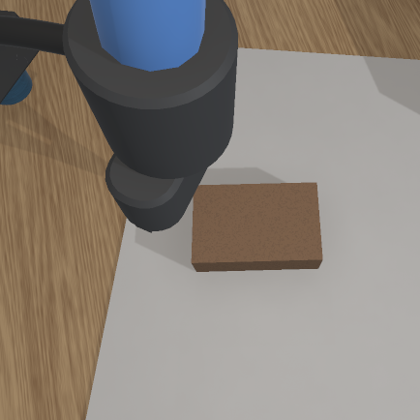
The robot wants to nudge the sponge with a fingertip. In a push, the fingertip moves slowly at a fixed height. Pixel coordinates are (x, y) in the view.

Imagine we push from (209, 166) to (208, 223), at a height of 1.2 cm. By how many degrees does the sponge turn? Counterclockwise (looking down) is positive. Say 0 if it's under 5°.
27
